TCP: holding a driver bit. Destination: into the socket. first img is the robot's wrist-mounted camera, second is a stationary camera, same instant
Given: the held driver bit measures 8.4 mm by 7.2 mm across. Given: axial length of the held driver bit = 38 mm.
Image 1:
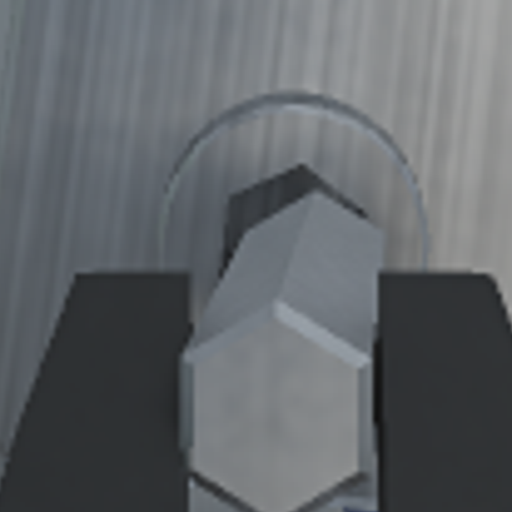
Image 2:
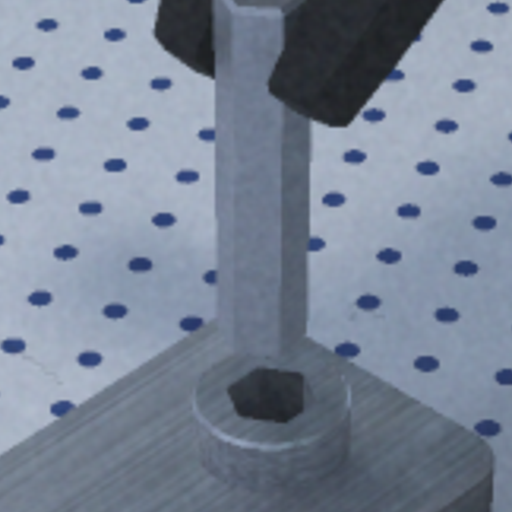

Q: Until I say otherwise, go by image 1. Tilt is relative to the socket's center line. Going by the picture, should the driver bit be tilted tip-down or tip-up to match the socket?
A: tip-up

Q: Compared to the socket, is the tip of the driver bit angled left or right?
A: Right.

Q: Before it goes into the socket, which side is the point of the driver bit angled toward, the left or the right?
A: It's angled toward the right.

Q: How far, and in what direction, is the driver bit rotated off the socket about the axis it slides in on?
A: 6.8 degrees counterclockwise

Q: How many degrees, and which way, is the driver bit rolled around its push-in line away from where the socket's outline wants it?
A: 6.8° counterclockwise.

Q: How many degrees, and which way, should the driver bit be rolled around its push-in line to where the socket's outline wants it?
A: 6.8° clockwise.

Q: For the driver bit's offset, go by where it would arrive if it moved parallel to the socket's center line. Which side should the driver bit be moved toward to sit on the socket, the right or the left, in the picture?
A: left

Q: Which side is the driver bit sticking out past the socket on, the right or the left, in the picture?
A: right

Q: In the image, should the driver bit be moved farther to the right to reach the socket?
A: No
